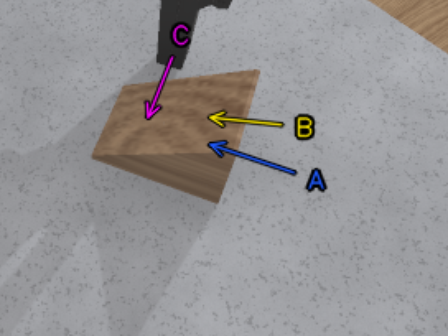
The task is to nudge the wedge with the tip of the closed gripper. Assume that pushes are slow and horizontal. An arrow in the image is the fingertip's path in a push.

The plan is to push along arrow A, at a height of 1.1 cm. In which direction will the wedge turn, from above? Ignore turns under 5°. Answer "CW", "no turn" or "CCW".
no turn
